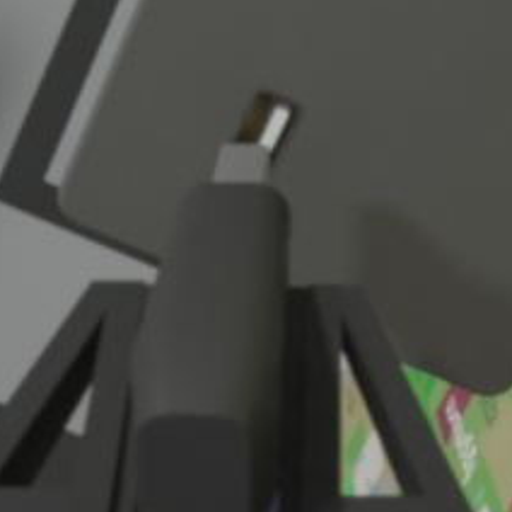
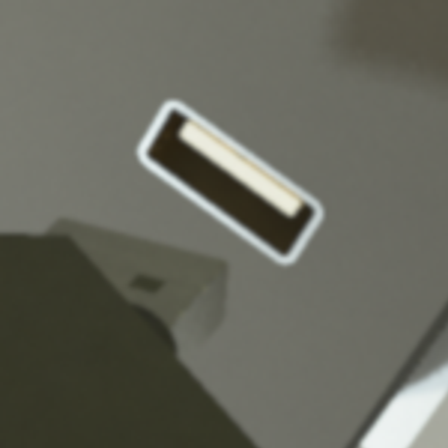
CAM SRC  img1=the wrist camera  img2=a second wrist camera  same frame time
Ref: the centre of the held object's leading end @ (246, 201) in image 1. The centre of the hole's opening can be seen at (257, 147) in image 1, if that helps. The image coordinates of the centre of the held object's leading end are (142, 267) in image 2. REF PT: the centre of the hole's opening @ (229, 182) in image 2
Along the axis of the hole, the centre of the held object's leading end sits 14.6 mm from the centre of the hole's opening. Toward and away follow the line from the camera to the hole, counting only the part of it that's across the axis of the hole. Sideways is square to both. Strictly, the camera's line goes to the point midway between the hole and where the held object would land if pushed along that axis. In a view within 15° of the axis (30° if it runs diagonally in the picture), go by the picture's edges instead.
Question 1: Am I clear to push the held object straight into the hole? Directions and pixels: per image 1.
No. Turn the held object 24° clockwise, as seen from its rear end. Then push it straight in.
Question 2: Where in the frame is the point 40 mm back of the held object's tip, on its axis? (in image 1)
(196, 479)
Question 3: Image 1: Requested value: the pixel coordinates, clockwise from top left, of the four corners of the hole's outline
(259, 88), (301, 107), (254, 203), (213, 186)
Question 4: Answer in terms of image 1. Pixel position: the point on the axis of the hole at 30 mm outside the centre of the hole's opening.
(231, 277)
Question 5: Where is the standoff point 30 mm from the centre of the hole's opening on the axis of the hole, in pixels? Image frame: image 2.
(34, 373)
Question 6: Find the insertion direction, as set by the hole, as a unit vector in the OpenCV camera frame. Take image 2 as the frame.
[0.48, -0.29, 0.83]
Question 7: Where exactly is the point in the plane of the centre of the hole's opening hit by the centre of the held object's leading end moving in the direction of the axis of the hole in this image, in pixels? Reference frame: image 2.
(229, 182)
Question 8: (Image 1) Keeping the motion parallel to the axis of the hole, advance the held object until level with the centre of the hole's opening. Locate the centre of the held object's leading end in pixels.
(256, 147)
